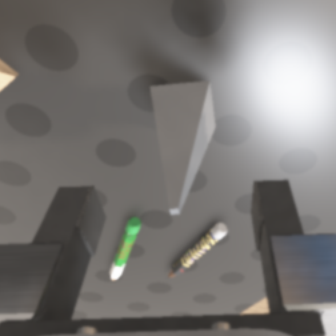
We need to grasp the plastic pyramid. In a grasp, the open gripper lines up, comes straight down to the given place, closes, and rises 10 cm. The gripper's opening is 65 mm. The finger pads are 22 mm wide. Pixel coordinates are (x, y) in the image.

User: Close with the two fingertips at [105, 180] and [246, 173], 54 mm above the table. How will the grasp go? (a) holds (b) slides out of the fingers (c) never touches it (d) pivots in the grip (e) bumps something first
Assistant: a
